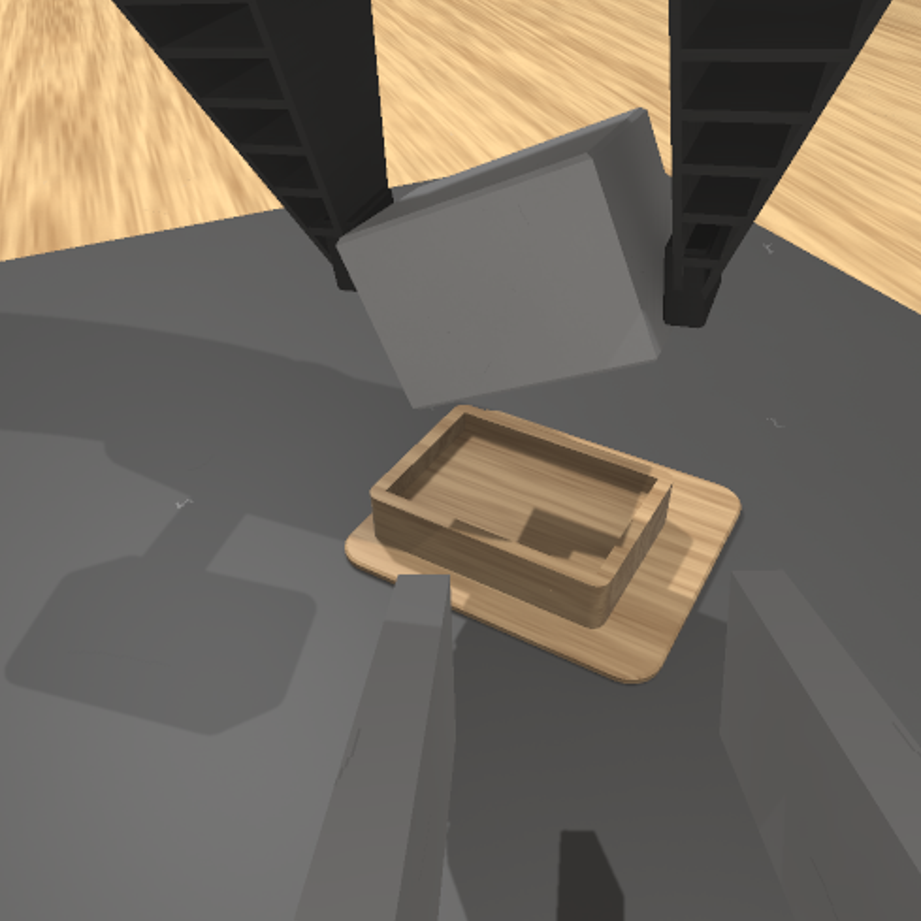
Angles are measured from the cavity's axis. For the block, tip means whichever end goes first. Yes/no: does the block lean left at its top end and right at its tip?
yes
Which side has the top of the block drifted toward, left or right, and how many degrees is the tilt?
Left, 23°
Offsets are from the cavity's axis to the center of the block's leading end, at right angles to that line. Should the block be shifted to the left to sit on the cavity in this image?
Yes
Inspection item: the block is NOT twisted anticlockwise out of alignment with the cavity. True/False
False
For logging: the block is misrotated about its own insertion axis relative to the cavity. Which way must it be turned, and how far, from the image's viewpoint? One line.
clockwise 8 degrees
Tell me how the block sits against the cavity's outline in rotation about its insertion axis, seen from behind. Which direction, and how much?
Counterclockwise, 8 degrees
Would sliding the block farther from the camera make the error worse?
No
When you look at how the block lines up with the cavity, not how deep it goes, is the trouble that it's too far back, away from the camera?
No
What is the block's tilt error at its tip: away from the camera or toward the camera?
The tip is off by 12° toward the camera.
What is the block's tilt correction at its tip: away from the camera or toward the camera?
The tip needs 12° away from the camera.
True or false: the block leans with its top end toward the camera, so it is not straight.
False
